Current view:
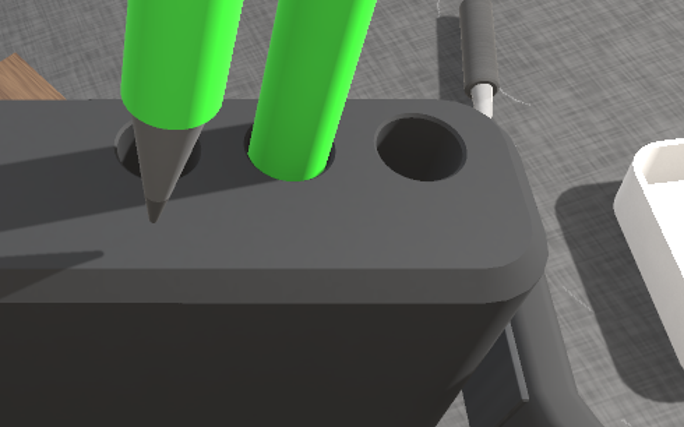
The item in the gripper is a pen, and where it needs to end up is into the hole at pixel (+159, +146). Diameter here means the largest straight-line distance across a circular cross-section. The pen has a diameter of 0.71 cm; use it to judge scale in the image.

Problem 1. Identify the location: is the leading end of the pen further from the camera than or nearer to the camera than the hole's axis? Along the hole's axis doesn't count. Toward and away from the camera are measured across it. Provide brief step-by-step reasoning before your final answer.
Leading end at (153, 219), hole at (159, 146)
Gap along the axis ≈ 3.4 mm
Pushed straight in, it lands at (151, 243)
Its miss has a component of 97.4 px nearer to the camera
Scale that way ≈ 8.94 px/mm
Offset = 97.4 / 8.94 = 10.9 mm
So: nearer
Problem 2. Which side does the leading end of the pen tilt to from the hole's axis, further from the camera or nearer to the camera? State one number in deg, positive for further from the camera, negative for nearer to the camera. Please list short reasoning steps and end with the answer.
Leading end at (153, 219)
20 mm back along its center line: (181, 27)
If it were straight, that would be at (169, 31)
The difference has a component of 5.0 px further from the camera
At about 10.7 px/mm, that's 5.0 / 10.7 = 0.5 mm
Its tail end leans asin(0.5 / 20) = 1° that way, so its leading end points nearer to the camera
So: -1
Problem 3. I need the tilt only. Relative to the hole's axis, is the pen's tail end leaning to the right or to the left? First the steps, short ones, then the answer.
Leading end at (153, 219)
20 mm back along its center line: (181, 27)
If it were straight, that would be at (169, 31)
The difference has a component of 11.7 px to the right
At about 15.67 px/mm, that's 11.7 / 15.67 = 0.7 mm
Its tail end leans asin(0.7 / 20) = 2° that way, so its leading end points to the left
So: right
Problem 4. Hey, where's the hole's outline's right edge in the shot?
(201, 149)
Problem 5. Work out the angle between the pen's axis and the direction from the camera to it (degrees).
39°
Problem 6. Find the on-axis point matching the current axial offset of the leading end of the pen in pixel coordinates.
(161, 120)
